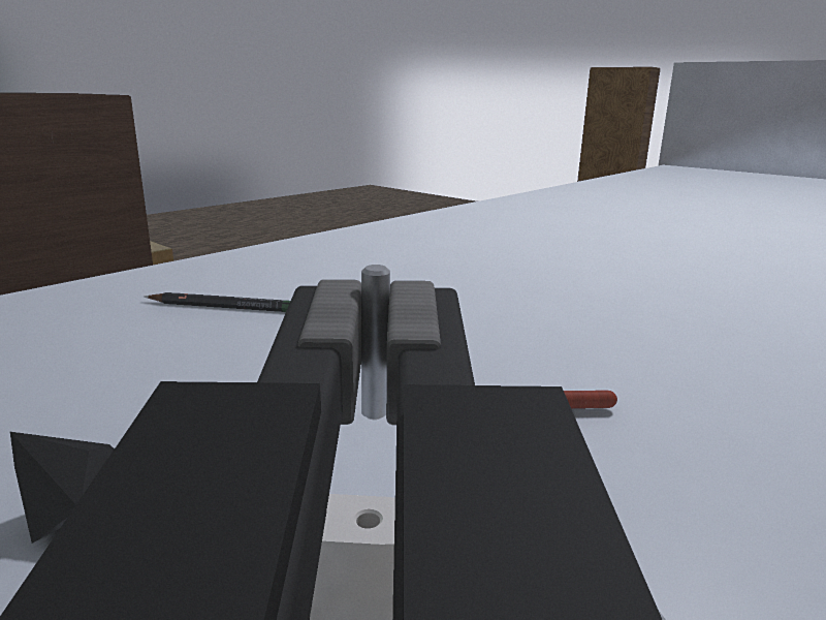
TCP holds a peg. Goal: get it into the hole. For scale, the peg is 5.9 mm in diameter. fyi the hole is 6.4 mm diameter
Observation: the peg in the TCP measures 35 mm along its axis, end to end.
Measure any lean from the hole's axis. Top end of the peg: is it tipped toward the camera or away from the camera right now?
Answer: toward
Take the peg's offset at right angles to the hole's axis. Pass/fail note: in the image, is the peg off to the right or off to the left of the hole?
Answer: Off to the right
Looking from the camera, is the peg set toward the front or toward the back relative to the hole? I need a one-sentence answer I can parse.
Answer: It is set toward the front.
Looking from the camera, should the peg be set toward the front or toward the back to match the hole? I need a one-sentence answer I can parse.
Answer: It should be set toward the back.
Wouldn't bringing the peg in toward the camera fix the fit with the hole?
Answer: No
